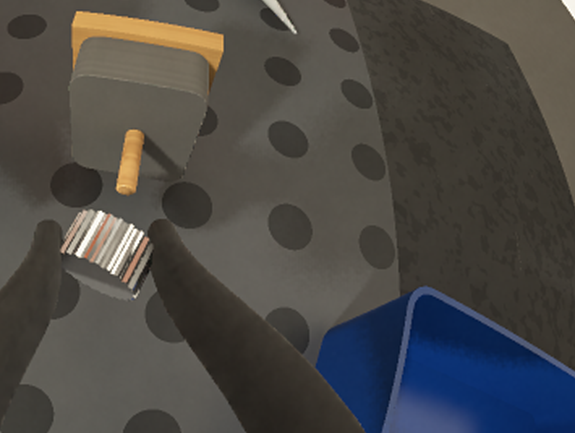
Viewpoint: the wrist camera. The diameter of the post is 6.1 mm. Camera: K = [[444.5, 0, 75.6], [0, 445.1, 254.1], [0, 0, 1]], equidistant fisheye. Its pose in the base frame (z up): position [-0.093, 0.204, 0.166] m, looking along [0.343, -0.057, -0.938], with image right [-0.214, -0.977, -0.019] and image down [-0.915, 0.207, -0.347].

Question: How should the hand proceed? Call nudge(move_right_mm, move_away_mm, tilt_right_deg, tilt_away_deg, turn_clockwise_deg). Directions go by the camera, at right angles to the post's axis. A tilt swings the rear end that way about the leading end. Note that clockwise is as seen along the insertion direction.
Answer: nudge(0.3, 1.9, 17, -1, 0)

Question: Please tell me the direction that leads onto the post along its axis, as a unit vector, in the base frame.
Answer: [0.92, -0.40, 0.00]

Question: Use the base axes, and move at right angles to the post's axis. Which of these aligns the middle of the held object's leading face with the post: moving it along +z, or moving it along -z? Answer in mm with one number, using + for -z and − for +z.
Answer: 2

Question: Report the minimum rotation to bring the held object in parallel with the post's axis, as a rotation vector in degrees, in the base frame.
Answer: [0, 1, 17]

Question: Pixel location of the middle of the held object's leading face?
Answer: (116, 236)

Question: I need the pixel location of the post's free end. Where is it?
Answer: (125, 190)

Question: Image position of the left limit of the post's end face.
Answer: (117, 189)

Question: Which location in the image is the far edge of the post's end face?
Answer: (124, 194)

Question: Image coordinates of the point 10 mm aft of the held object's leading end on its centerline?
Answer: (100, 265)

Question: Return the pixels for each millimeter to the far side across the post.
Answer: 1.6

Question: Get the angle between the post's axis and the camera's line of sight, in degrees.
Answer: 61

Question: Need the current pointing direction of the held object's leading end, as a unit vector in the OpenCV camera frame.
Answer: [0.48, -0.83, 0.29]

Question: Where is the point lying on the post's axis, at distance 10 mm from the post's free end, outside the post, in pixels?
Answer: (120, 220)

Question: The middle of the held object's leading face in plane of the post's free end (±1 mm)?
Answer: no

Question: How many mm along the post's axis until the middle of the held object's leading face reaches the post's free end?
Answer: 16 mm

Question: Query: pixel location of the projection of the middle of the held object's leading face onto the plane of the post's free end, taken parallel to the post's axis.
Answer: (125, 187)

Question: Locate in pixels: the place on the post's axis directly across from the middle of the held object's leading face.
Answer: (117, 239)
